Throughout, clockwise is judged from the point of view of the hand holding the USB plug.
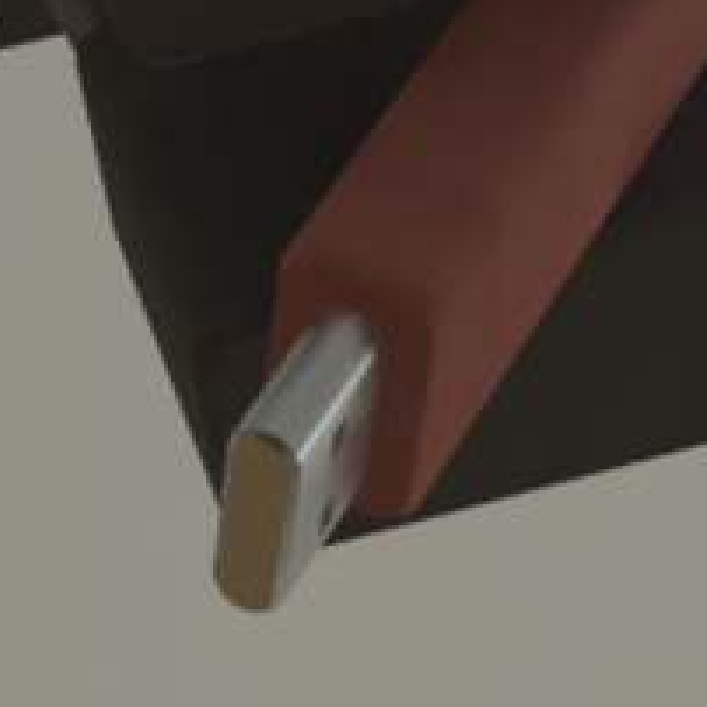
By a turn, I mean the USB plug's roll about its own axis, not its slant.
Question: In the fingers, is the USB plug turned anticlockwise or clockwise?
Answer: anticlockwise

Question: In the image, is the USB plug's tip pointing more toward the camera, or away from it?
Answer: toward

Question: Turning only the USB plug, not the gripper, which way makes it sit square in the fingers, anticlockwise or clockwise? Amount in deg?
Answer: 15° clockwise
